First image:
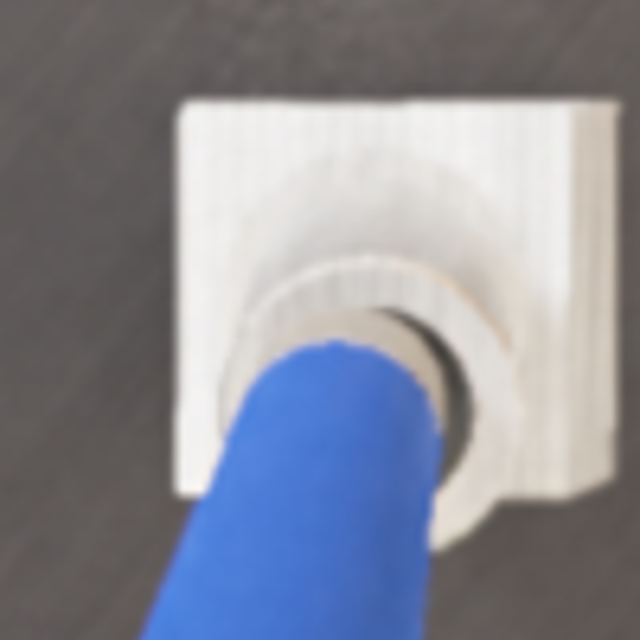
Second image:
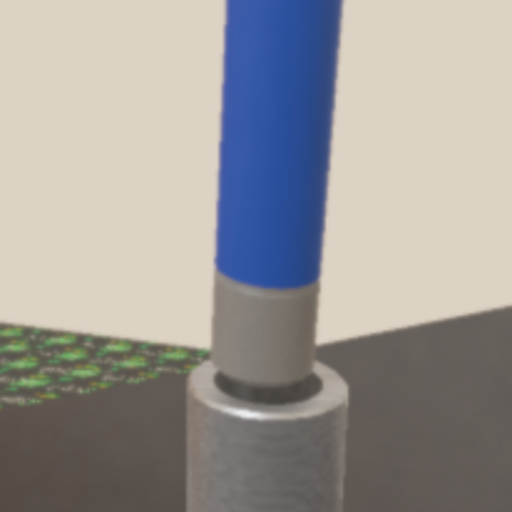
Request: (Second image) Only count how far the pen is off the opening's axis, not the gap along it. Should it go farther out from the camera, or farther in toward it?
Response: Farther out from the camera, 1.3 mm.

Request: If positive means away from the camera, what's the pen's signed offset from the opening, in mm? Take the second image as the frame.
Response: -1.3 mm

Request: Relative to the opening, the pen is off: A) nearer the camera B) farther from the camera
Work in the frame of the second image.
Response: A

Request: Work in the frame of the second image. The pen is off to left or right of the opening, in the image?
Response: Left

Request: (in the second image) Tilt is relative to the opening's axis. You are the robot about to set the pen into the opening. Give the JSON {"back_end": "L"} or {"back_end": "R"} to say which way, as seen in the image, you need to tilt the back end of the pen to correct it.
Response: {"back_end": "L"}

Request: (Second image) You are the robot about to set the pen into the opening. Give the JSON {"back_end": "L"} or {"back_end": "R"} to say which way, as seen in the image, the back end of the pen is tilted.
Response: {"back_end": "R"}

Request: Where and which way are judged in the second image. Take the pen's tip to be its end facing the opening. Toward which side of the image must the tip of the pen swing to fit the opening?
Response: Right

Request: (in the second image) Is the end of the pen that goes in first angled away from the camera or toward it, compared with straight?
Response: away
